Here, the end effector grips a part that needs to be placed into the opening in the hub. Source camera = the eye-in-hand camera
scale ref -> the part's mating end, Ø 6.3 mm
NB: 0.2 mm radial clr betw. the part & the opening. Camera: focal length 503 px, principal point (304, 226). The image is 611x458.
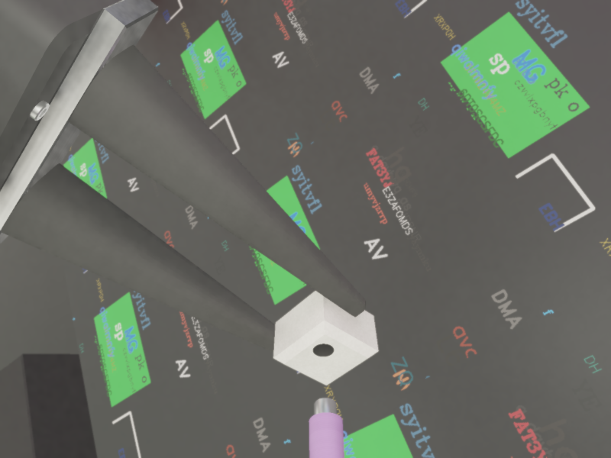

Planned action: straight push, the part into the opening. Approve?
Yes. It's lined up and straight, so guide it straight in.

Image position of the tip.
(325, 403)

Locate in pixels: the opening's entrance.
(323, 350)

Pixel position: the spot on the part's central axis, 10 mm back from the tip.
(326, 438)

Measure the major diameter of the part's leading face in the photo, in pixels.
22

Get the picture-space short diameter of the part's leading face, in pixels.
12

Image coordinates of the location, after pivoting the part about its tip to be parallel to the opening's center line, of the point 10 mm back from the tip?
(326, 438)

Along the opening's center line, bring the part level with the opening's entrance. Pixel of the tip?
(323, 350)
